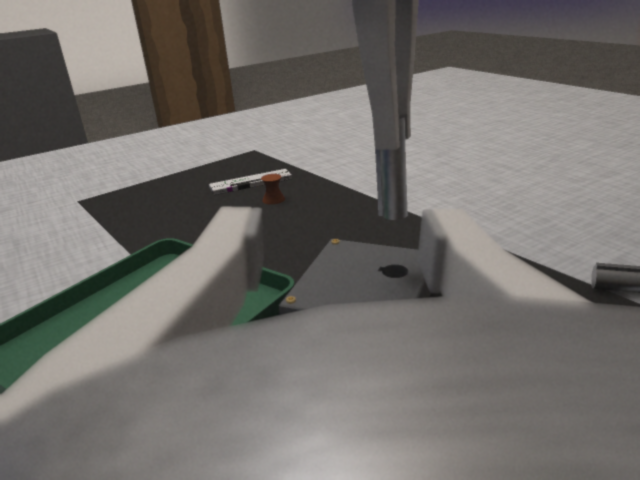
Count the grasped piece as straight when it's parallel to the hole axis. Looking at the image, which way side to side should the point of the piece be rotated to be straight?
Left
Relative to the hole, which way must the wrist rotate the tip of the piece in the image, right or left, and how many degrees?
Left, 2 degrees
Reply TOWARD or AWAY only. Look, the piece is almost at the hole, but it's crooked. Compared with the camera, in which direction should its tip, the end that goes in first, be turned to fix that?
AWAY
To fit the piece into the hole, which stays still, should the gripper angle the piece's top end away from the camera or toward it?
Angle the top end 5 degrees toward the camera.
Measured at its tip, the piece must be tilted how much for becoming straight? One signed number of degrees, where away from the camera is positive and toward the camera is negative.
+5°
